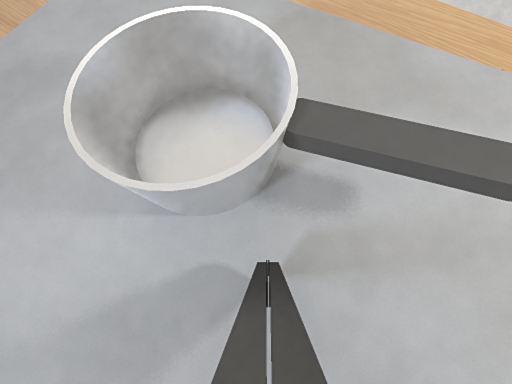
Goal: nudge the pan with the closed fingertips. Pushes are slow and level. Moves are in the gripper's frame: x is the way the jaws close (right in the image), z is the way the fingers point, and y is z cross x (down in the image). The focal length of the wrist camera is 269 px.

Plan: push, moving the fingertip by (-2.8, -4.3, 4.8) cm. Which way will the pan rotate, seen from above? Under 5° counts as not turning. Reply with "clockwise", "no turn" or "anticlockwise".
no turn

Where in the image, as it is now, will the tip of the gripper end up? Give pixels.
(224, 169)

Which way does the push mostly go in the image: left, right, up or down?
up

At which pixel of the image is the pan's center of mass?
(209, 128)
